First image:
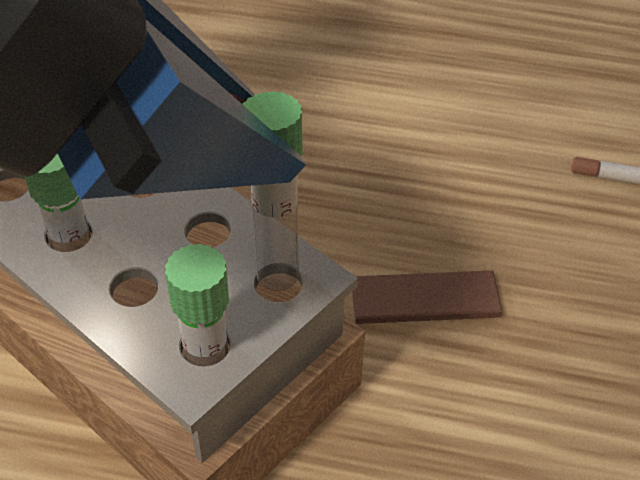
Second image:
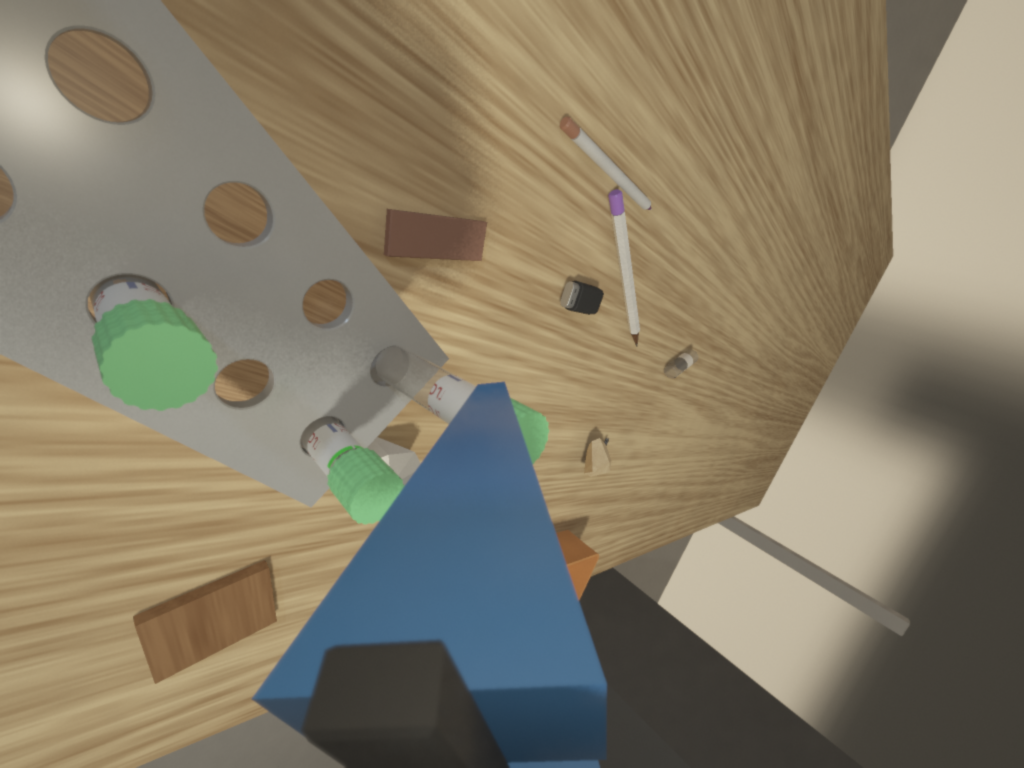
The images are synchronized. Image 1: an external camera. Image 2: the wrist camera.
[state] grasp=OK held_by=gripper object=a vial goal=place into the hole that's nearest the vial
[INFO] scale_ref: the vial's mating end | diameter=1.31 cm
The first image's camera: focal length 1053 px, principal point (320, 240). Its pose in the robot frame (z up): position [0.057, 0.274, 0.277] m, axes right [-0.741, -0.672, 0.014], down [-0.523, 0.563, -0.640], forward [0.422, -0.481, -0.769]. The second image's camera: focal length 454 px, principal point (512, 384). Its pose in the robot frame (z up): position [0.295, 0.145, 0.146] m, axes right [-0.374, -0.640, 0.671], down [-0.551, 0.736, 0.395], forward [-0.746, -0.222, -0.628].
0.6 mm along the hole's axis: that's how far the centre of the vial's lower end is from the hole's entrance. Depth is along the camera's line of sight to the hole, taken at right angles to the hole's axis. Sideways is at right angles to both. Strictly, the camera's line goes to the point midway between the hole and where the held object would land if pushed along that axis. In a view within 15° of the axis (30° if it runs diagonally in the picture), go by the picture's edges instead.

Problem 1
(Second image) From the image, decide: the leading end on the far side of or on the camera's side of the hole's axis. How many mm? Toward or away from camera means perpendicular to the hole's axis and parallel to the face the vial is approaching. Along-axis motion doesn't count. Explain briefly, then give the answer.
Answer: The second image: leading end at (391, 362), hole at (391, 367)
The first image: leading end at (277, 276), hole at (278, 282)
Let g be the gap along the axis, d the offset away from the second image's camera, and s the offset downward in the second image
s ≈ -1.4 mm
In the second image it looks -0.7 mm out along the axis: 0.61 g + 0.79 d + 0.01 s = -0.7
In the first image it looks 1.9 mm out along the axis: 0.61 g - 0.48 d - 0.63 s = 1.9
Solving: g = 0.6 mm, d = -1.3 mm
Answer: 1.3 mm to the camera's side
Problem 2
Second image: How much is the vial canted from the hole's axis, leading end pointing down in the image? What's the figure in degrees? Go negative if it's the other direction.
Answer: 3
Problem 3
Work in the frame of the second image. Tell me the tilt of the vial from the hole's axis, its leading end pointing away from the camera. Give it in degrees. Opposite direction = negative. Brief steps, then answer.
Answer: Leading end at (391, 362)
50 mm back along its center line: (485, 418)
If it were straight, that would be at (484, 430)
The difference has a component of 6.0 px towards the camera
At about 2.33 px/mm, that's 6.0 / 2.33 = 2.6 mm
Its tail end leans asin(2.6 / 50) = 3° that way, so its leading end points away from the camera
Answer: 3
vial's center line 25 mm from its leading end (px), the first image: (275, 219)
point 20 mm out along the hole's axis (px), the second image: (423, 390)
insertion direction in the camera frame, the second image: [-0.67, -0.39, 0.63]
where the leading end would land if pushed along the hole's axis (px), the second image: (391, 362)
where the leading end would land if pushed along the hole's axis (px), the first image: (278, 277)
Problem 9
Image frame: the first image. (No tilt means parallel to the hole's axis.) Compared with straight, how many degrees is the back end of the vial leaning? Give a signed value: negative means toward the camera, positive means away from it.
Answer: +4°
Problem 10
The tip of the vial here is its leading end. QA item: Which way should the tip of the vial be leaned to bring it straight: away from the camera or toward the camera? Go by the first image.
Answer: The tip should be leaned 4° away from the camera.
